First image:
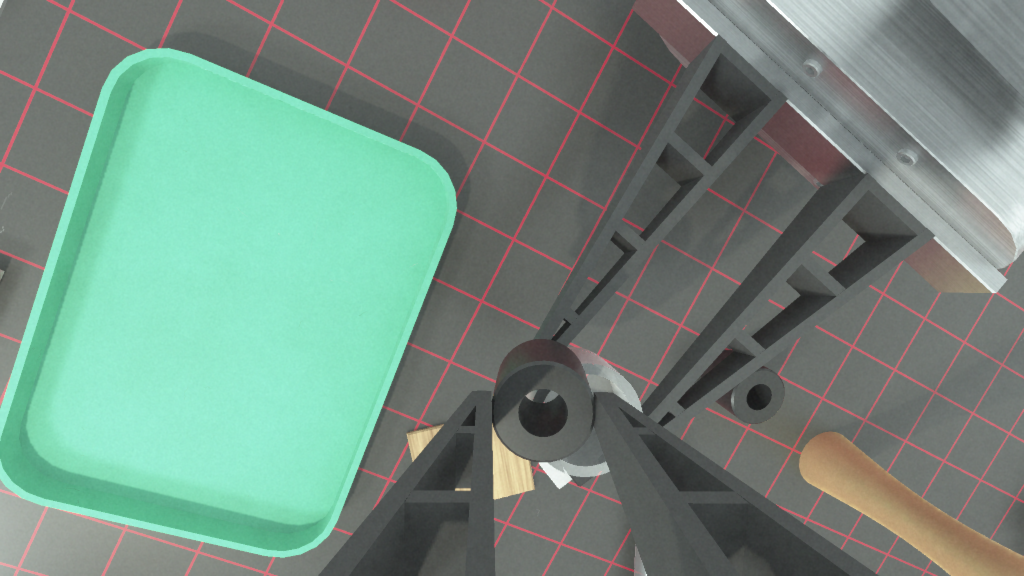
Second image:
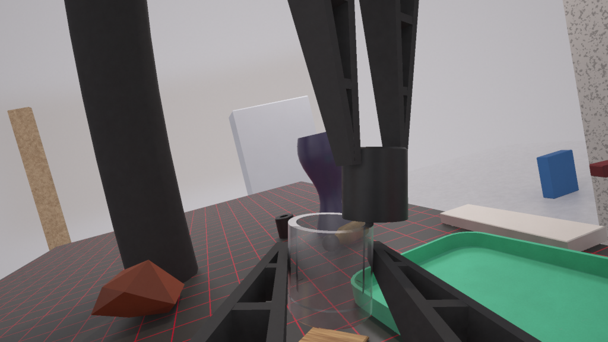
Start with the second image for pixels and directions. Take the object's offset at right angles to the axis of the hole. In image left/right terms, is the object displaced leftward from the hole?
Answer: No
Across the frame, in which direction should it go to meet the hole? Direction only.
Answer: left
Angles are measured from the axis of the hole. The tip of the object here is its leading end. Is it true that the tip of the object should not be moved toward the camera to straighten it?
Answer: Yes
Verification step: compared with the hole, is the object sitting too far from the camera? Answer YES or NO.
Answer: YES
